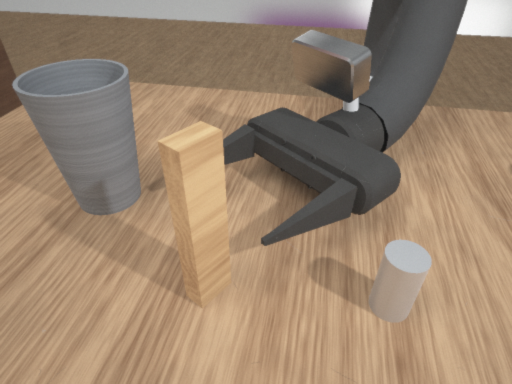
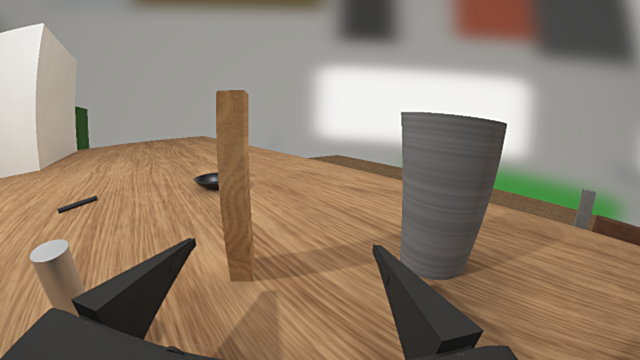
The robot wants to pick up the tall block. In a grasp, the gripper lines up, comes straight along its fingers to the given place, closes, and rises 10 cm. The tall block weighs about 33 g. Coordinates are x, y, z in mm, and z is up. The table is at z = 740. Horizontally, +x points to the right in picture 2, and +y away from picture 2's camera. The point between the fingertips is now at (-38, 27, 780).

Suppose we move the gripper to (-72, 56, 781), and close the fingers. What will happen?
It's held firmly, and lifts cleanly.
